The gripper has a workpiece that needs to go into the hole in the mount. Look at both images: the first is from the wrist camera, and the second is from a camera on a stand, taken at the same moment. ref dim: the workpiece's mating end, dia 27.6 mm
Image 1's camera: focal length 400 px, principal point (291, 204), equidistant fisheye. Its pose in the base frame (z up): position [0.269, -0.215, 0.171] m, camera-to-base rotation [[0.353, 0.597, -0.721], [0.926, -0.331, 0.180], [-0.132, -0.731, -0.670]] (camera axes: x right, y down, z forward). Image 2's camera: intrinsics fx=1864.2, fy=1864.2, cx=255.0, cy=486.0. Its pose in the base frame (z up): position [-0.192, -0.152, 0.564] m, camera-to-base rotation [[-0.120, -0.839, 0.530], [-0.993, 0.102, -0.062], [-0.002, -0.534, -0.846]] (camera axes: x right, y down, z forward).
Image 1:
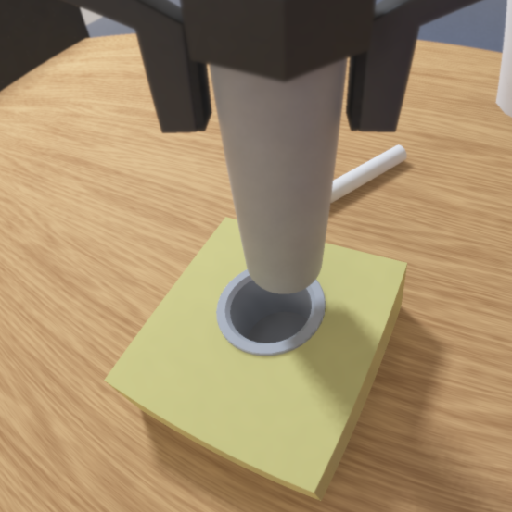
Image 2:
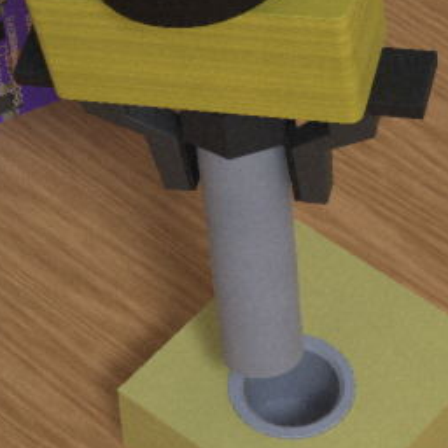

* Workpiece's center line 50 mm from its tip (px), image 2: (250, 231)
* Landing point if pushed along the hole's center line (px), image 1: (292, 293)
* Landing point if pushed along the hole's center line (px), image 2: (262, 389)

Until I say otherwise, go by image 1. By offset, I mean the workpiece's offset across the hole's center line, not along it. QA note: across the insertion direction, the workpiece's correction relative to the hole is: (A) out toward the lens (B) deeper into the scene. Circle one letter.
A

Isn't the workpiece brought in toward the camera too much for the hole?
No
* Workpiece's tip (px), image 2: (262, 350)
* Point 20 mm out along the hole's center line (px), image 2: (292, 349)
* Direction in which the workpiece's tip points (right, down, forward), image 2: [0.08, 0.70, 0.70]
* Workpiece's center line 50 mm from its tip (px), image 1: (281, 166)

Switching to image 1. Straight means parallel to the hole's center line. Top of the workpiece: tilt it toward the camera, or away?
Away
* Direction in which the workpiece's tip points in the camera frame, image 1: [0.00, 0.59, 0.81]
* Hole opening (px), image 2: (291, 383)
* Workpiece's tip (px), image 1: (284, 259)
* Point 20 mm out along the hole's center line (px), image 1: (259, 274)
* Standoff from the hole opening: 22 mm

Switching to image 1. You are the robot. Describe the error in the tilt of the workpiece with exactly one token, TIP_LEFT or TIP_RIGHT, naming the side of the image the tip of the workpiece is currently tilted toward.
TIP_LEFT

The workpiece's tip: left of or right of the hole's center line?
Right

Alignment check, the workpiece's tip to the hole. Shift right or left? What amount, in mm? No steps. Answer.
Left, 10 mm
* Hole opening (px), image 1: (269, 304)

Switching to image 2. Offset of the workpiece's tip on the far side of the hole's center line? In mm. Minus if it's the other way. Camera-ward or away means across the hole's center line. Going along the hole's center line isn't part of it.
-2

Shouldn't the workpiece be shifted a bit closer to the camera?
No

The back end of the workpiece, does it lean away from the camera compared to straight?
Yes

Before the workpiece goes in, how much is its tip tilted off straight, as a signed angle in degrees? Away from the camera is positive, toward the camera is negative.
-12.7°
